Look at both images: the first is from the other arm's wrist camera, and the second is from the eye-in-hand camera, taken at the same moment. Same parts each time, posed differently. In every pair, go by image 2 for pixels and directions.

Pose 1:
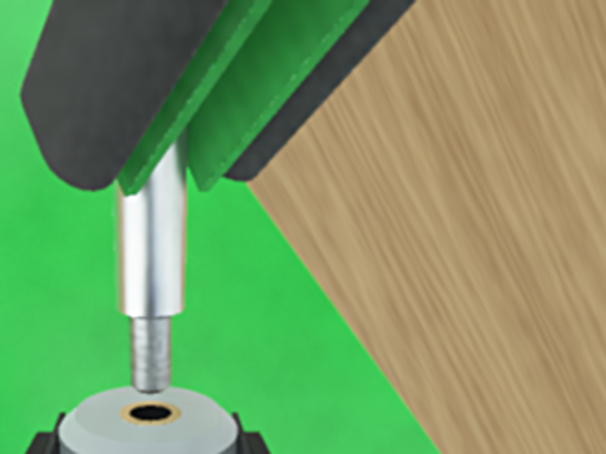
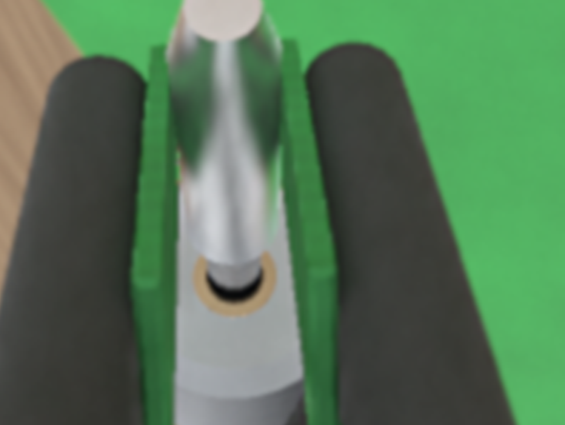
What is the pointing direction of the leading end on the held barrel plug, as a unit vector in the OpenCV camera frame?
[-0.03, 0.56, 0.83]

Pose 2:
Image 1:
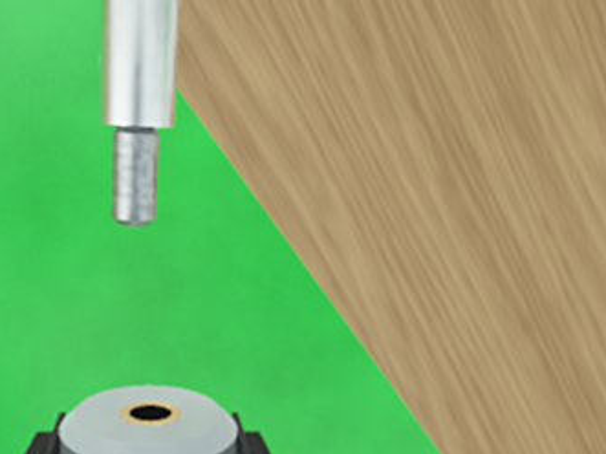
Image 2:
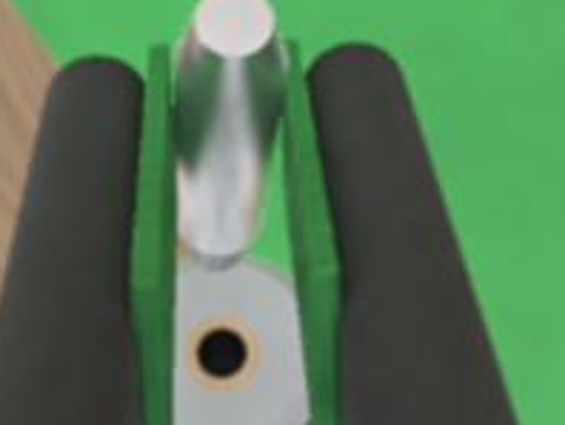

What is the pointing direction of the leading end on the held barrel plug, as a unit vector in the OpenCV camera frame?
[-0.08, 0.51, 0.85]

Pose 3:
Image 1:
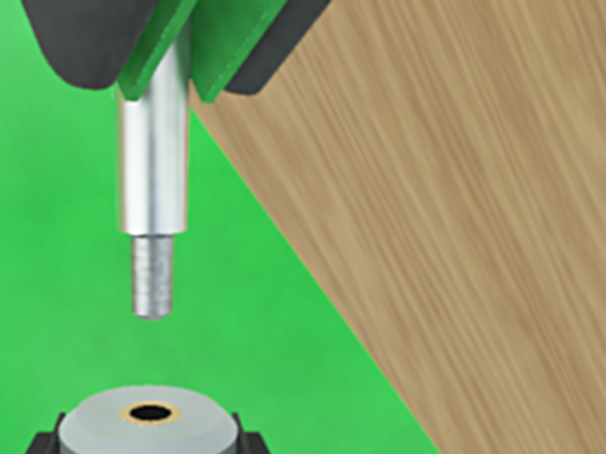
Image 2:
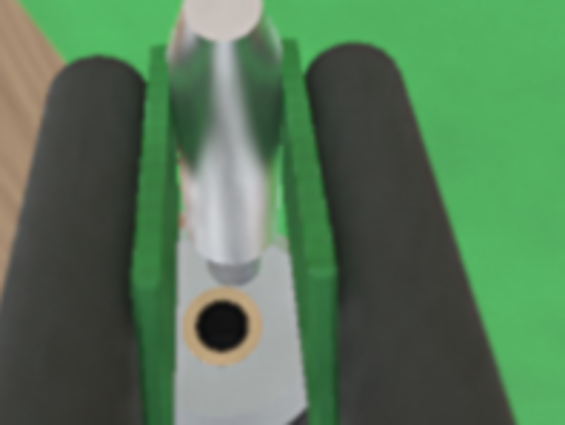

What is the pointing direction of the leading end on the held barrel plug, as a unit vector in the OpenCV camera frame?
[-0.03, 0.56, 0.83]

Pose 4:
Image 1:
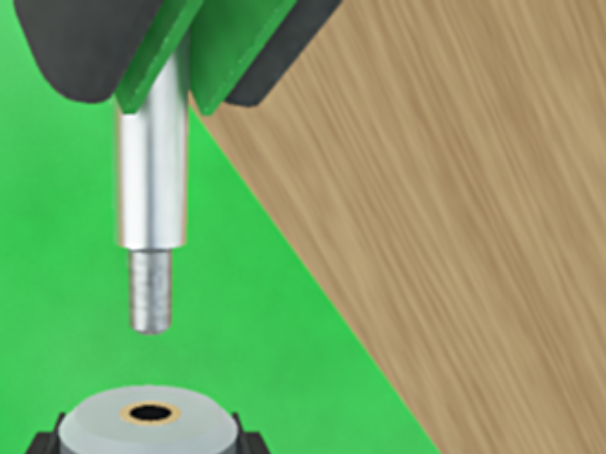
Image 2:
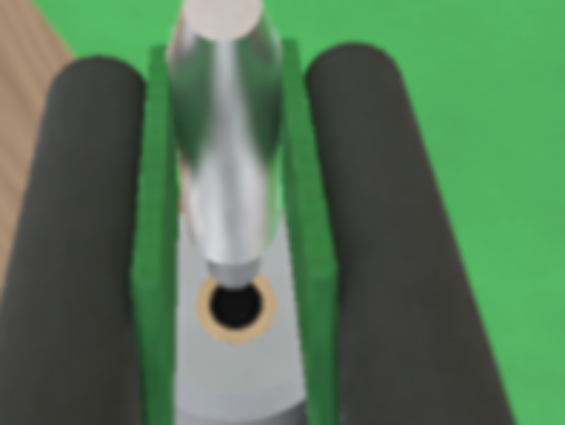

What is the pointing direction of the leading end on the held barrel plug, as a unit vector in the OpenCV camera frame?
[-0.03, 0.56, 0.83]

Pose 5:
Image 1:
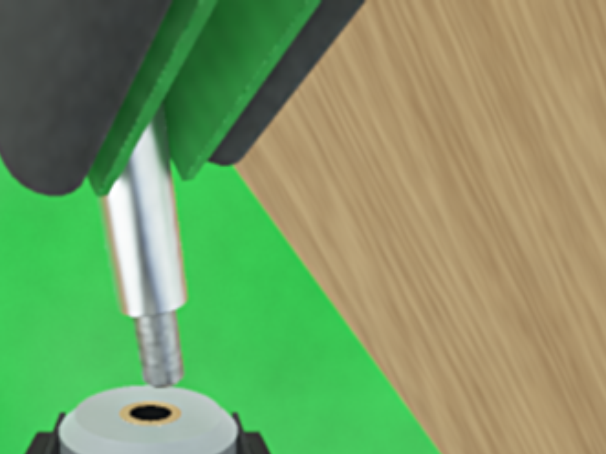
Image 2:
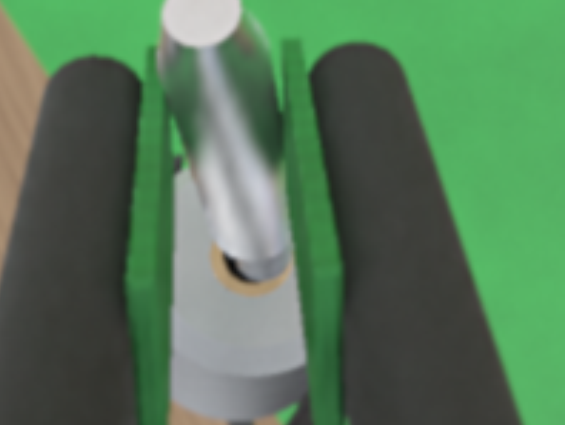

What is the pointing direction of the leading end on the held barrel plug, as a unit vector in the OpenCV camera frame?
[0.07, 0.54, 0.84]

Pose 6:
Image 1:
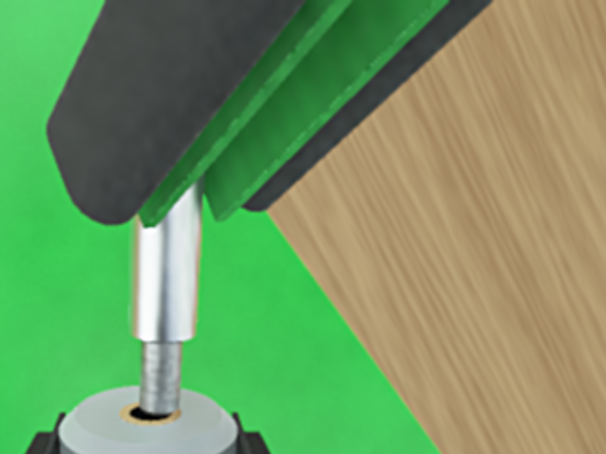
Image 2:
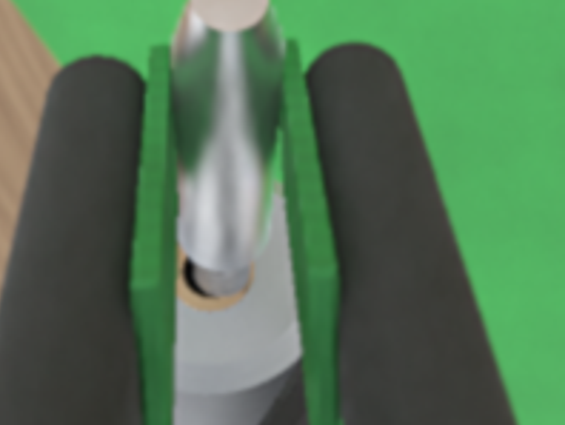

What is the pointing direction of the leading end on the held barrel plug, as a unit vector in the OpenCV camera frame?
[-0.06, 0.59, 0.81]
